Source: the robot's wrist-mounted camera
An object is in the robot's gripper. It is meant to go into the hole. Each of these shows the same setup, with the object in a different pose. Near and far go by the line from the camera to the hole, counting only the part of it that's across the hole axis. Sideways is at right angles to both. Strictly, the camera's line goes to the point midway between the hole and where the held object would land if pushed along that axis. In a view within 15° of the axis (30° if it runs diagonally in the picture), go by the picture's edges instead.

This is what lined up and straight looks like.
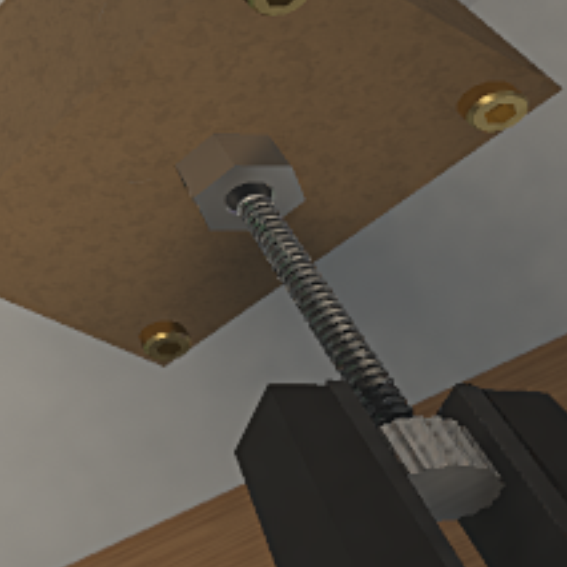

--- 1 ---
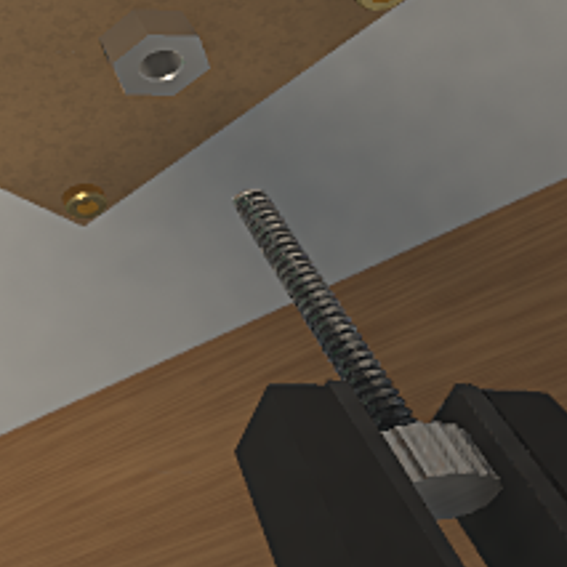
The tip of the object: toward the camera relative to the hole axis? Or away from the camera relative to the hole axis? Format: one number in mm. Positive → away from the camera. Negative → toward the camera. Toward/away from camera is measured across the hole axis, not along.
4.0
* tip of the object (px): [249, 198]

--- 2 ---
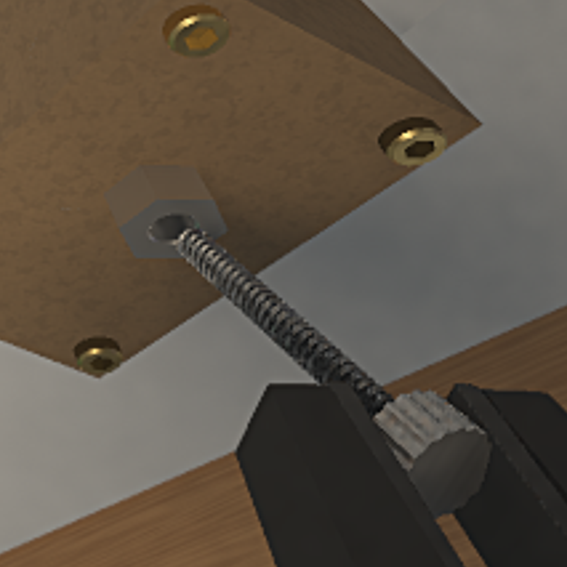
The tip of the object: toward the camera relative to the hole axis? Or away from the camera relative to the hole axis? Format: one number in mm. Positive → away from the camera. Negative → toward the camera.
1.4
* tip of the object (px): [190, 240]

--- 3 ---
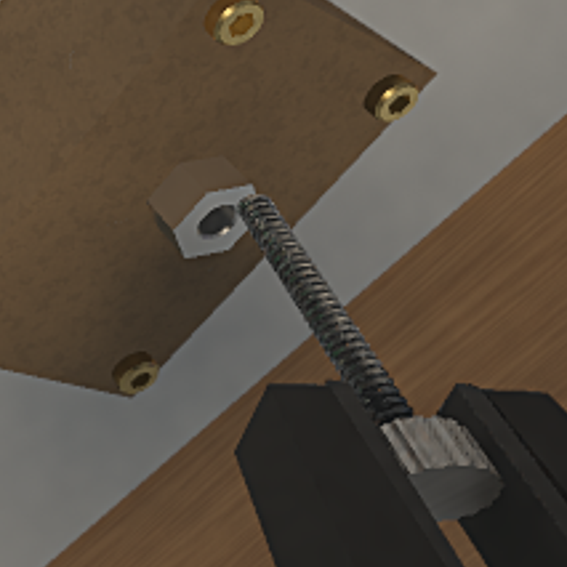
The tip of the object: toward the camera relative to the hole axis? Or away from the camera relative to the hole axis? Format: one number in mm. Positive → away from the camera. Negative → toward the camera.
-4.6
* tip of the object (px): [253, 204]

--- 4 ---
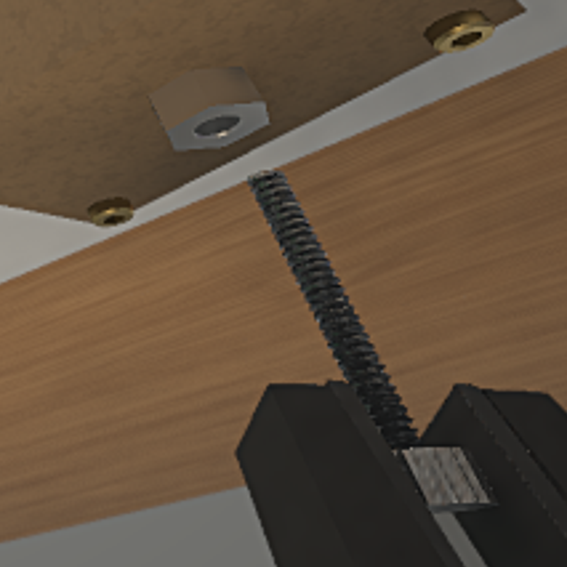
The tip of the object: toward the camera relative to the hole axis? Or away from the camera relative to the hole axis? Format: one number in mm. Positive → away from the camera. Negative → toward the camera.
-1.8
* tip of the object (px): [264, 176]
